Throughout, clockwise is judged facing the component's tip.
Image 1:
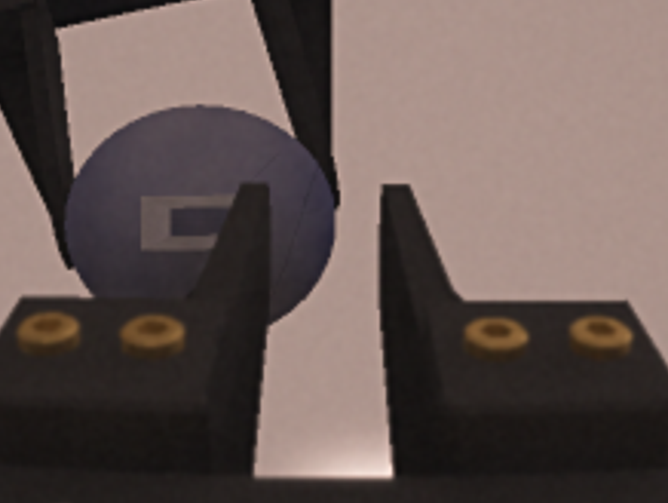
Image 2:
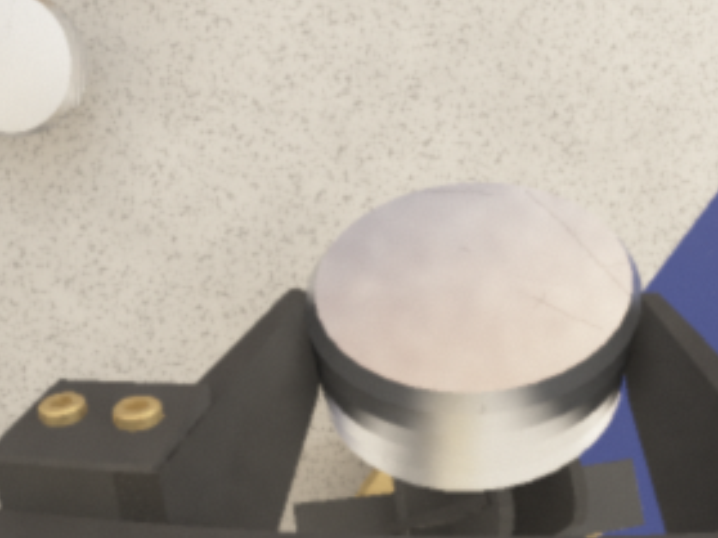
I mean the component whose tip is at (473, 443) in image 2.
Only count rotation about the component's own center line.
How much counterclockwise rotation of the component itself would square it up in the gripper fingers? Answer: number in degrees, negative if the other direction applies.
11.5
